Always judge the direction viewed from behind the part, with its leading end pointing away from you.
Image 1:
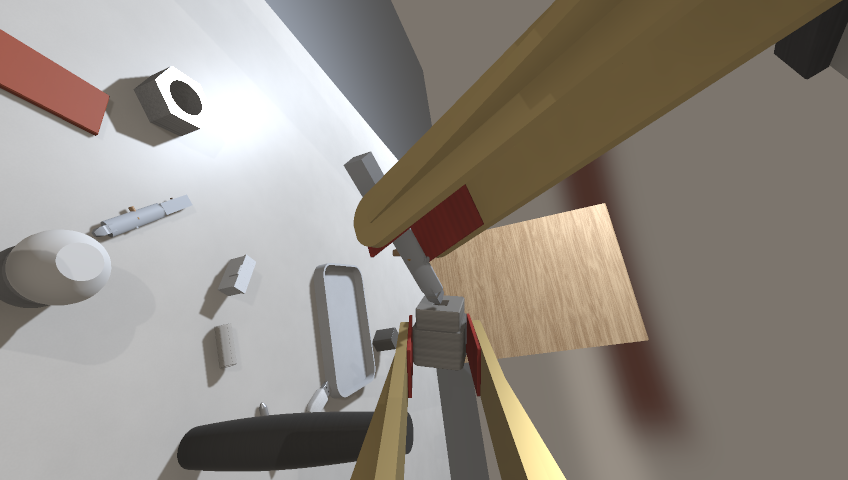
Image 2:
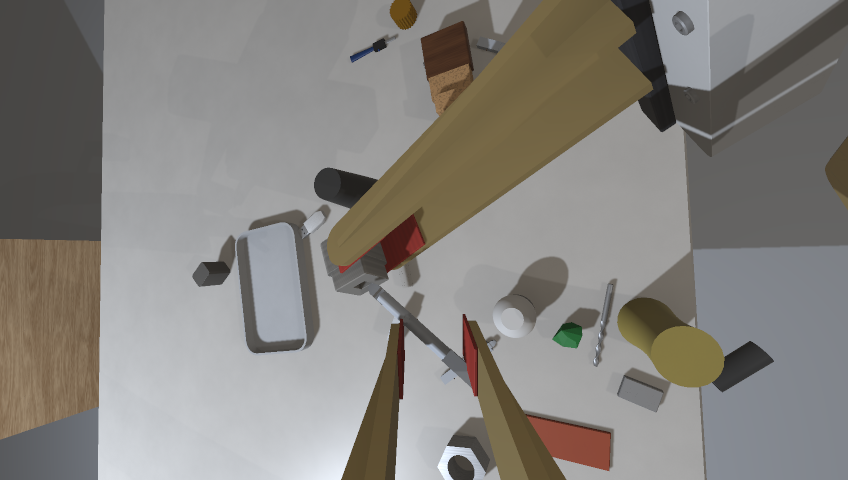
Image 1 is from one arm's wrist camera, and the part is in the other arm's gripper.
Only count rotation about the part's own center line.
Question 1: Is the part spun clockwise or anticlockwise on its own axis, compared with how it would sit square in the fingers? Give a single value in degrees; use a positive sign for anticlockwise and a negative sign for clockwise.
6
